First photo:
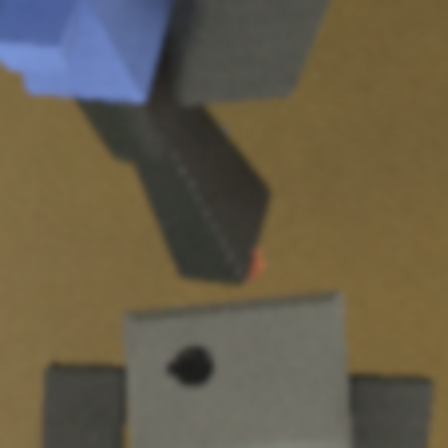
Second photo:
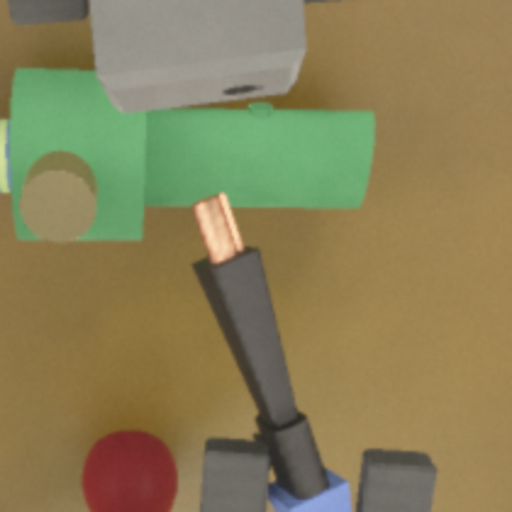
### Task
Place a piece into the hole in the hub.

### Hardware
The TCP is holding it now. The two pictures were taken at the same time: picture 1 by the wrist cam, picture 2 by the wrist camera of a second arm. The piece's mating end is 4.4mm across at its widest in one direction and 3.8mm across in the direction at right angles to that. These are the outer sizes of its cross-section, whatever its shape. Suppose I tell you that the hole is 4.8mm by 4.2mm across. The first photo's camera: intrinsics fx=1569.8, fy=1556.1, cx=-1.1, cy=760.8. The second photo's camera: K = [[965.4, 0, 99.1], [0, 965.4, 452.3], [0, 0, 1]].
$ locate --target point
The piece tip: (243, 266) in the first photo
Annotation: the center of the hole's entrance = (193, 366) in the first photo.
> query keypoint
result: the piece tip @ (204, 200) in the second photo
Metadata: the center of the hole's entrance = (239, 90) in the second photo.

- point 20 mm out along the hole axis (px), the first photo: (194, 333)
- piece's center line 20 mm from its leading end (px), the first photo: (186, 167)
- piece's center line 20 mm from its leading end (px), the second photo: (255, 346)
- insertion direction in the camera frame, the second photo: [-0.10, -0.98, -0.14]
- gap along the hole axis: 11 mm
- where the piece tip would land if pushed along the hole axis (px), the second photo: (197, 107)
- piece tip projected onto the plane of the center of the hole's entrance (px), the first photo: (239, 290)
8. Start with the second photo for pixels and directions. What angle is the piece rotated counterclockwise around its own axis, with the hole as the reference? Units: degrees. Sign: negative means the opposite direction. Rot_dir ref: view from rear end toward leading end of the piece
-18
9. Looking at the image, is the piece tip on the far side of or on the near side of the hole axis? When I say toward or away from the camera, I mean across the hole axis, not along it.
far side
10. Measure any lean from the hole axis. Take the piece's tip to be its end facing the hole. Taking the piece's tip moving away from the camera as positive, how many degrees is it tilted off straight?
-14°
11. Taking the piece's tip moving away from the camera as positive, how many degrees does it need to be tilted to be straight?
14°
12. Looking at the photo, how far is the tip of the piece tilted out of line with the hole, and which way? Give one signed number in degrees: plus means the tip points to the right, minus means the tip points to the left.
-14°
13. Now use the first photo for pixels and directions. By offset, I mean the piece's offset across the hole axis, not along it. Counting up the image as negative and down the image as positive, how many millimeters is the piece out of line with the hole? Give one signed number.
-7 mm
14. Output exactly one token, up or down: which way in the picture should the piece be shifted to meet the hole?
down
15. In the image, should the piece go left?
Yes
